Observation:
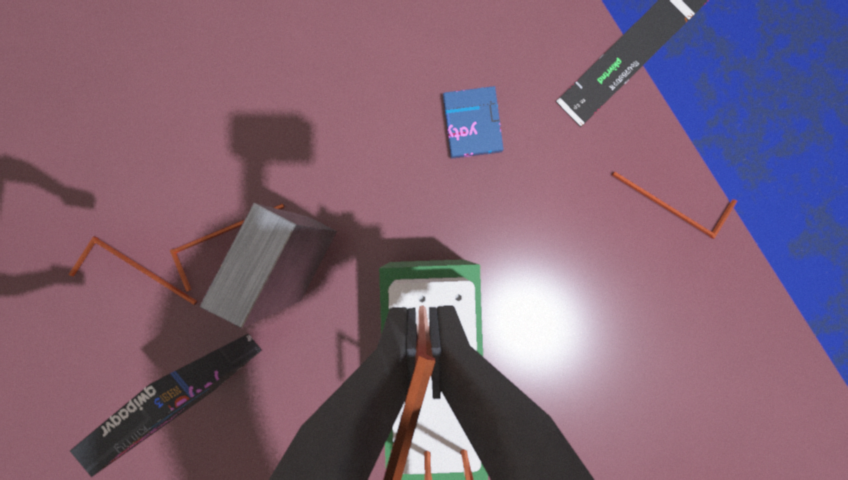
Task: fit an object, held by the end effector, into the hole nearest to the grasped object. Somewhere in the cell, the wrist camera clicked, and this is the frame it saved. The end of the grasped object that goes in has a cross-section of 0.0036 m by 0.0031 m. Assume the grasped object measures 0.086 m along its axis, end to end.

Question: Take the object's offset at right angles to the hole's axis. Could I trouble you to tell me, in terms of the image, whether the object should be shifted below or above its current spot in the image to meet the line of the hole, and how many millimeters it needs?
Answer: Above, 1.0 mm

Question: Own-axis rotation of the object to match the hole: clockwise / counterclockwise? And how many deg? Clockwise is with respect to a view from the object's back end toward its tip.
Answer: Unclear from this view: probably between 5° counterclockwise and 36° counterclockwise. A closer look or another angle would help.

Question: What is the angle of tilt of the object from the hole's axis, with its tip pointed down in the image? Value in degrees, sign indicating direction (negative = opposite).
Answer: +3

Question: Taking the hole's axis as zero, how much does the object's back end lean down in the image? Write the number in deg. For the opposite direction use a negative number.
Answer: -3

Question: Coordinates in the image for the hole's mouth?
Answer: [422, 299]

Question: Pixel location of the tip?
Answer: [422, 308]

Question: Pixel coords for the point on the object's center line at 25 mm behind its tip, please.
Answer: [422, 317]

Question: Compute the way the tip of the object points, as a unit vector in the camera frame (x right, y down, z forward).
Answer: [-0.01, 0.06, 1.00]

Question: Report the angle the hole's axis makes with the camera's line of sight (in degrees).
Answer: 8

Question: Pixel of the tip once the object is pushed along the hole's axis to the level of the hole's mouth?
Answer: [422, 301]
